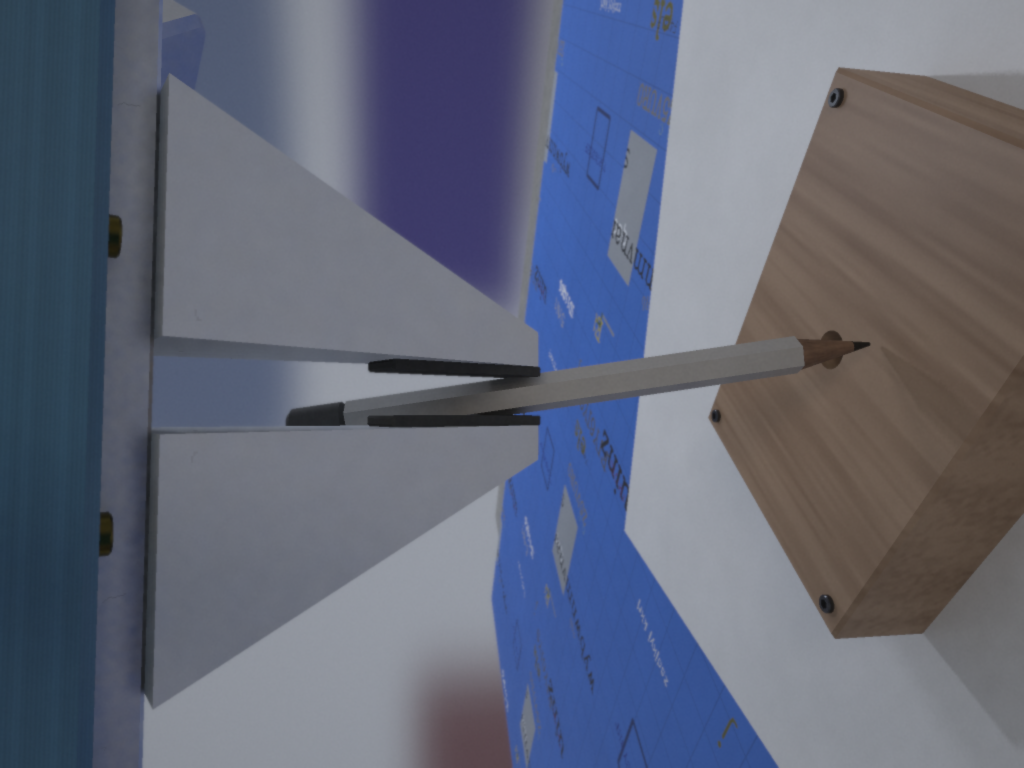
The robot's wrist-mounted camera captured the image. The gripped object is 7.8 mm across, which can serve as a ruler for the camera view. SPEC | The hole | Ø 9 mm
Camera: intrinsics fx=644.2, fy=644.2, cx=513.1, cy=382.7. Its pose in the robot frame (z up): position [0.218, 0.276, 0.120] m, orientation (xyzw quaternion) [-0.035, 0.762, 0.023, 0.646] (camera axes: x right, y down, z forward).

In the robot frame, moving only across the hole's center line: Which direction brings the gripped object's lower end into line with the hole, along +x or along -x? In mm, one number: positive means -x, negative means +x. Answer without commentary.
-14.5
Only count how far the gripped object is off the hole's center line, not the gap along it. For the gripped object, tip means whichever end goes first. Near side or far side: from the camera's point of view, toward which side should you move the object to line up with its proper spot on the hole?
Far side
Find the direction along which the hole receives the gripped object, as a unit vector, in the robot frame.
[0.00, 0.00, -1.00]
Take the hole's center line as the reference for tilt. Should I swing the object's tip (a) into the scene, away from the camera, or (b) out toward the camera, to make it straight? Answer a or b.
a
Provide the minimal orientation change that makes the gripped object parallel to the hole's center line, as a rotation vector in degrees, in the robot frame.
[10, -8, 0]
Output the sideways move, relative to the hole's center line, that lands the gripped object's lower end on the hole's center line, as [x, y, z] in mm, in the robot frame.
[14.5, 1.6, 0.0]
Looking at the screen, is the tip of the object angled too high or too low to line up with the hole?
Too high
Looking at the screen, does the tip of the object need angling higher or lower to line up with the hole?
Lower
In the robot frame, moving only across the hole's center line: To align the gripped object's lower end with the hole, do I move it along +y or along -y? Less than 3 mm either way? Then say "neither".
neither
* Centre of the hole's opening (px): (830, 349)
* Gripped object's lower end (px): (869, 344)
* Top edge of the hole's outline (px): (831, 330)
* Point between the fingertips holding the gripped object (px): (525, 396)
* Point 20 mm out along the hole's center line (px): (750, 348)
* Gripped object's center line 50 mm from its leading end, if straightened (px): (638, 338)
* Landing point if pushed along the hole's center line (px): (876, 344)
